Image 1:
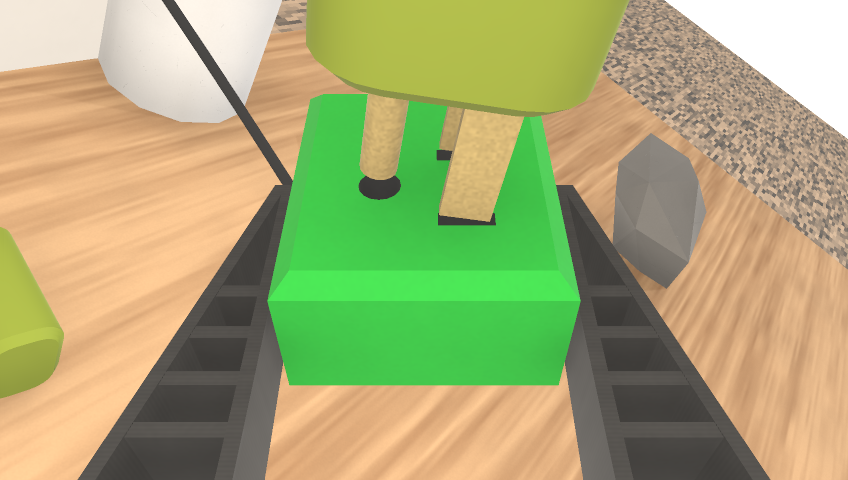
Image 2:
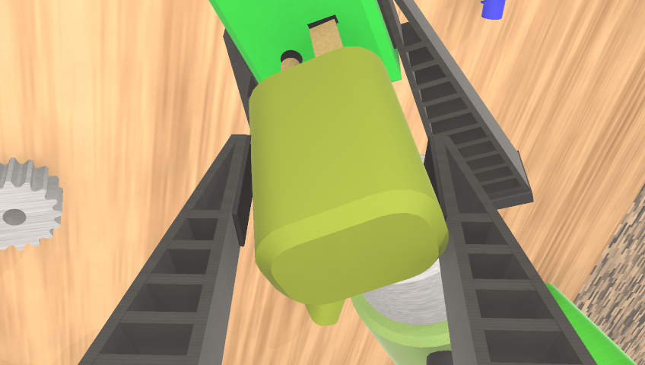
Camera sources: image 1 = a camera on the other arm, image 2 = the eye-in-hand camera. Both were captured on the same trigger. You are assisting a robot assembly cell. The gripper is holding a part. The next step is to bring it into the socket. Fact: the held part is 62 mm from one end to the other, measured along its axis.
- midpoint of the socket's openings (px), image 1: (425, 185)
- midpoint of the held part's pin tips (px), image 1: (423, 176)
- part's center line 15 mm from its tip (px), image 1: (444, 76)
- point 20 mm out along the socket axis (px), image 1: (425, 45)
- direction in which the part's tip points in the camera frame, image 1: [-0.16, 0.68, 0.72]
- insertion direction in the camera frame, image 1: [0.00, 0.70, 0.71]
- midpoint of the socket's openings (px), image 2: (313, 52)
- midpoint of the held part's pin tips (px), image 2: (312, 56)
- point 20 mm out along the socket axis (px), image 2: (309, 103)
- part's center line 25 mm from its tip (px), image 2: (325, 119)
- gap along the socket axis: 2 mm
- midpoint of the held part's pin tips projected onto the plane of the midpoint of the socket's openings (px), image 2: (312, 52)
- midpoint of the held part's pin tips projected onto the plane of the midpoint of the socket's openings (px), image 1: (423, 185)
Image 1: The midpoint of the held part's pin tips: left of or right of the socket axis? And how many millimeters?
0 mm
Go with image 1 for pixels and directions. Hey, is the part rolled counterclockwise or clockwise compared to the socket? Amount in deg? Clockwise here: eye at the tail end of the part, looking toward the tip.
clockwise, 1°
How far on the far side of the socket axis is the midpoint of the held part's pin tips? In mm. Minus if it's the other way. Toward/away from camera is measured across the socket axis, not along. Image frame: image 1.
0
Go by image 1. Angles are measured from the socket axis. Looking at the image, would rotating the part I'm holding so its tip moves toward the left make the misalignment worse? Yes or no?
Yes
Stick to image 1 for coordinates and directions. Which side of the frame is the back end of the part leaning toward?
Right
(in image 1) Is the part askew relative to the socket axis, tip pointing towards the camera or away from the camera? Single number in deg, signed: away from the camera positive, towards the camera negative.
1
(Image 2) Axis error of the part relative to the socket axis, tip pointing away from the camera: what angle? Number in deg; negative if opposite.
3
